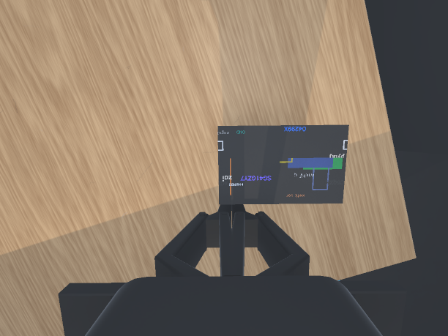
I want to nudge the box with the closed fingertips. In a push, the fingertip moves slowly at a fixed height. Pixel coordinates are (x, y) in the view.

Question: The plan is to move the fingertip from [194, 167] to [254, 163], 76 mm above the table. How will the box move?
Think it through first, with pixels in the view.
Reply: In the view, it goes mostly right.
The center of mass is at [268, 157]. Projected to the push's height, it's at [275, 161].
The push's line passes through the center of mass.
Pushing right, through the center of mass, slides it with almost no turn.
Answer: It slides along with almost no turn.
